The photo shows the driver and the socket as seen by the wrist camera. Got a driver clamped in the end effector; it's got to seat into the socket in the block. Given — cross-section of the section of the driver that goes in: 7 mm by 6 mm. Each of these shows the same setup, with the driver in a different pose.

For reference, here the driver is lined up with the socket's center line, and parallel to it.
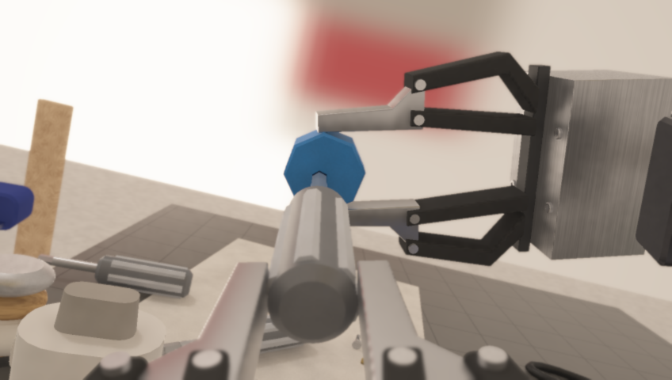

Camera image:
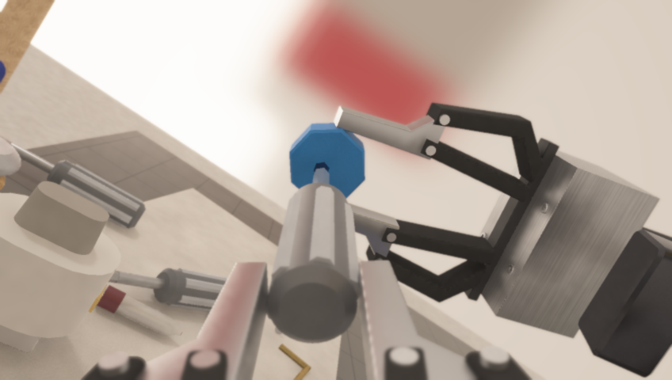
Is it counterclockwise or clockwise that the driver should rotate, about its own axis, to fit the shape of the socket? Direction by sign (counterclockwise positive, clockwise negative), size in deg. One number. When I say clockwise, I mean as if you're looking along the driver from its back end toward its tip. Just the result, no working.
0.0

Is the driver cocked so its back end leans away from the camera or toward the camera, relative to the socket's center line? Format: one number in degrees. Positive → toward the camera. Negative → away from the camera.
0.0

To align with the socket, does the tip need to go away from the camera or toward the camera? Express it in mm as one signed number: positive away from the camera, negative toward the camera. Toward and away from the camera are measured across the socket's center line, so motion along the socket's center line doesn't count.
0

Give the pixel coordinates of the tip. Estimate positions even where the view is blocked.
[321, 174]

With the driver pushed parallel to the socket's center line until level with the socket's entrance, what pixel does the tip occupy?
[321, 169]

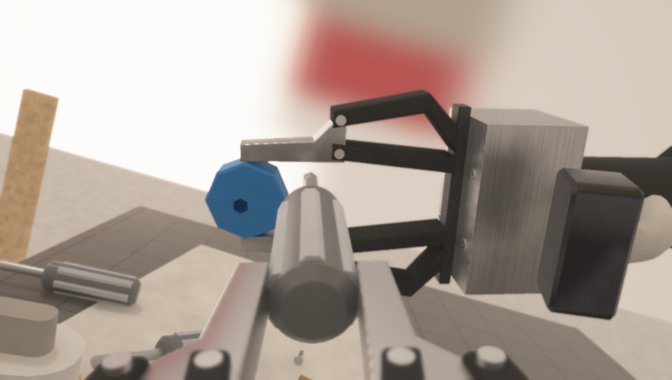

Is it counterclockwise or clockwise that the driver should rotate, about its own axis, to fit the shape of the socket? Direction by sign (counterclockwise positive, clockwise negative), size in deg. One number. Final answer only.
4.8

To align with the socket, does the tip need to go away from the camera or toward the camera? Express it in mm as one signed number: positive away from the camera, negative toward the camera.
23

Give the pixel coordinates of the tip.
[309, 178]

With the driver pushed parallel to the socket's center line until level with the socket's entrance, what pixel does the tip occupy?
[310, 176]

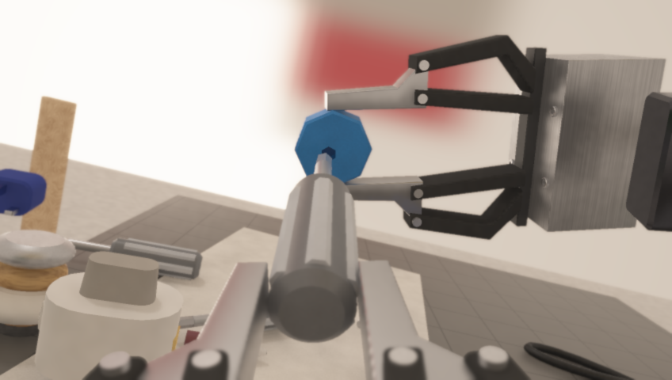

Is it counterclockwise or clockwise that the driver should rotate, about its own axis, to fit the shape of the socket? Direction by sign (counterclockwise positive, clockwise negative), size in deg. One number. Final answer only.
15.5

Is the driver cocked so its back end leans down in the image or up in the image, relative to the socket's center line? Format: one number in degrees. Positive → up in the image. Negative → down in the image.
-5.2

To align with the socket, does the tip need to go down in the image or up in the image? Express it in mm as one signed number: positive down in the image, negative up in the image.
2

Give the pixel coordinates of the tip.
[324, 160]

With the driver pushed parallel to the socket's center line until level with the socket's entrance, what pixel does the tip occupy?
[324, 150]

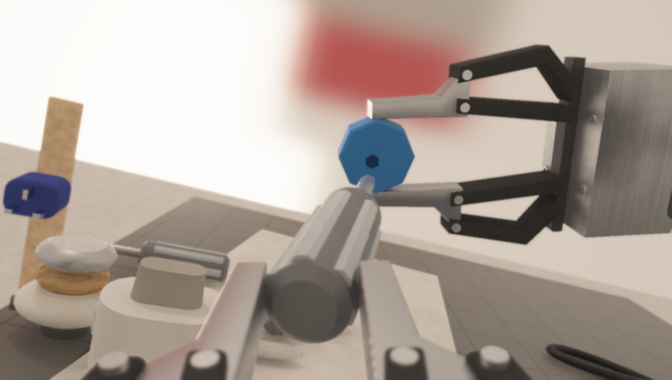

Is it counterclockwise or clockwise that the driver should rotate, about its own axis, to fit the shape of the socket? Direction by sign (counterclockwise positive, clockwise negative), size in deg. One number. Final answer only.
-1.7

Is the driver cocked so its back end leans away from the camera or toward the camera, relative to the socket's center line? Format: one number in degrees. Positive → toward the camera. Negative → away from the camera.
3.9

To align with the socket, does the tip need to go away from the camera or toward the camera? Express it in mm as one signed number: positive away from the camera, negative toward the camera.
-1

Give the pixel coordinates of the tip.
[368, 181]

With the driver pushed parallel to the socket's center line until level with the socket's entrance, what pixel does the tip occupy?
[364, 167]

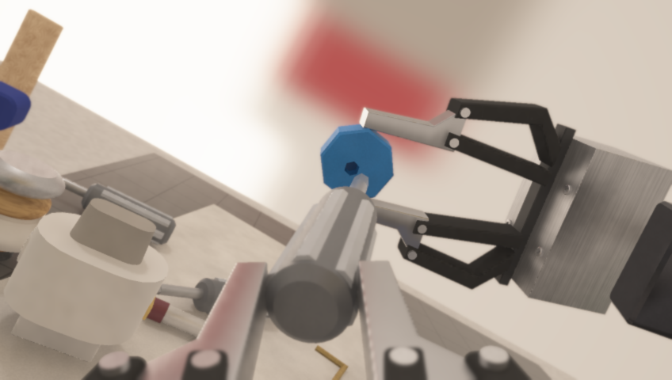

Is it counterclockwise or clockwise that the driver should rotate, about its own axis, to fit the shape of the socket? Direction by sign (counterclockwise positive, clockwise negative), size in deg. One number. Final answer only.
-16.9

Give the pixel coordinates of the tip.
[361, 180]

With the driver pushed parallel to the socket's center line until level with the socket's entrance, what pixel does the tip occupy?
[358, 167]

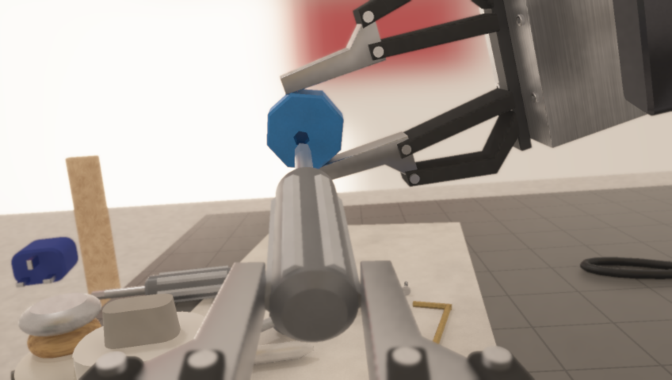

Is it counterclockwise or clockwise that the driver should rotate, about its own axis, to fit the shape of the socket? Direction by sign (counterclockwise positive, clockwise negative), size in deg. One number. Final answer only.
-3.3

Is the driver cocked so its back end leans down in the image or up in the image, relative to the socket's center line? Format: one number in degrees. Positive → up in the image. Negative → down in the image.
-5.5

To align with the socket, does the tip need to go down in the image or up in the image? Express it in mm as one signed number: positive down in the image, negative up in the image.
-2

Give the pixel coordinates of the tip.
[302, 150]

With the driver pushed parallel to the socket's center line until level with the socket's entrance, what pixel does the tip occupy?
[303, 143]

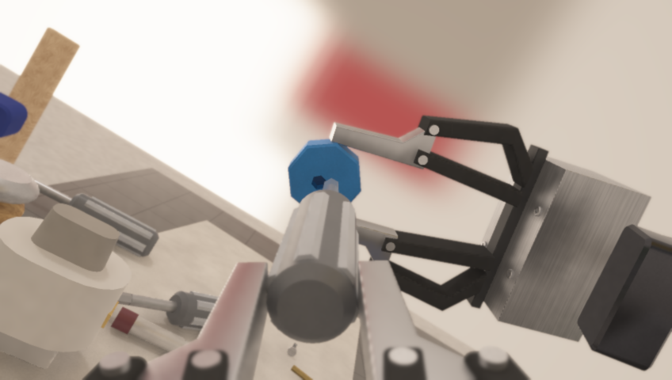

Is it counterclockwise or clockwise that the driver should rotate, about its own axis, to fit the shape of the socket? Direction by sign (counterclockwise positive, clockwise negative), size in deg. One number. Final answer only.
-18.3

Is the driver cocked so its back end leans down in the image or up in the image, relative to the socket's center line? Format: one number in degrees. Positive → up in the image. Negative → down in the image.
-1.2

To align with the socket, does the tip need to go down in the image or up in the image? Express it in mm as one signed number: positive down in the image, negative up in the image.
3

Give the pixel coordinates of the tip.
[331, 185]

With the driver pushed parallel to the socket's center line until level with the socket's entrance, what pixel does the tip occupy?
[332, 176]
